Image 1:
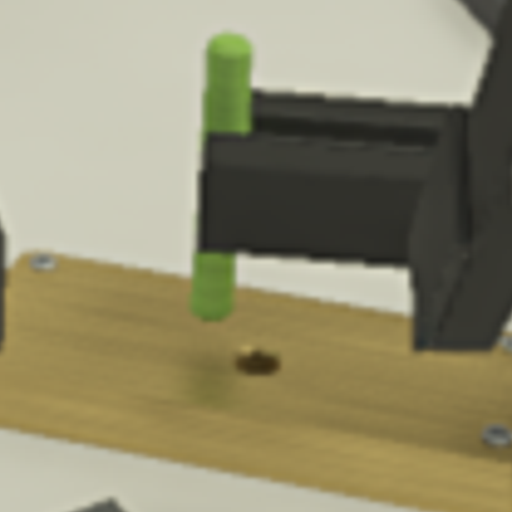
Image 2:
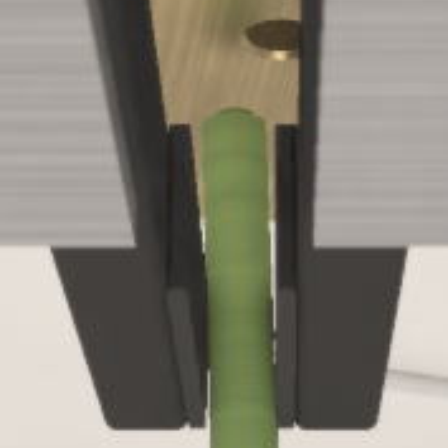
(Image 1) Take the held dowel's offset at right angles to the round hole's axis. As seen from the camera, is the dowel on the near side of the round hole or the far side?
far
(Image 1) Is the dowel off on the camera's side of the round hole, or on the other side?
the other side
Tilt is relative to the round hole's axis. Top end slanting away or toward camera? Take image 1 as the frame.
toward
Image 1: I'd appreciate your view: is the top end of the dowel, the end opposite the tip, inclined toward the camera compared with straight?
Yes
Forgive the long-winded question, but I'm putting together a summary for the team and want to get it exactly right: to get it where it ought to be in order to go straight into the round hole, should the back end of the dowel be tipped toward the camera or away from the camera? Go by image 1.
Away
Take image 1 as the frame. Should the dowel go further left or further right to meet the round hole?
right
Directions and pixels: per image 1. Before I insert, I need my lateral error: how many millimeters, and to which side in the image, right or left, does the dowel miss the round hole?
8 mm, left
